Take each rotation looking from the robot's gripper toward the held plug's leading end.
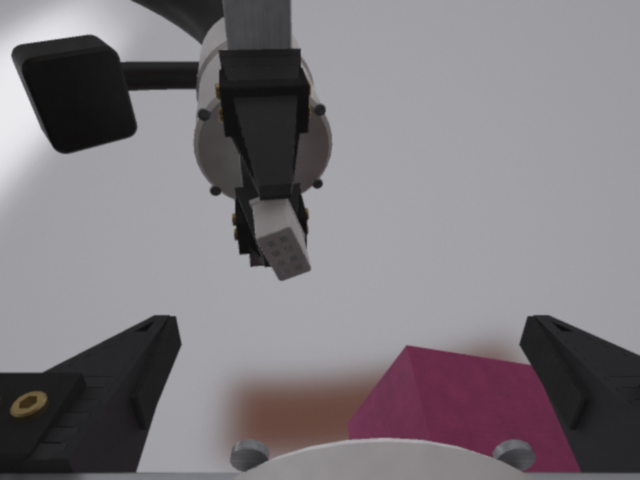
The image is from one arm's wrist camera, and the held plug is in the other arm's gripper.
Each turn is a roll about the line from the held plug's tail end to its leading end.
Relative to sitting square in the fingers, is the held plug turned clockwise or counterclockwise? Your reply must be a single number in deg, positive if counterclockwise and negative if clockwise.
-19
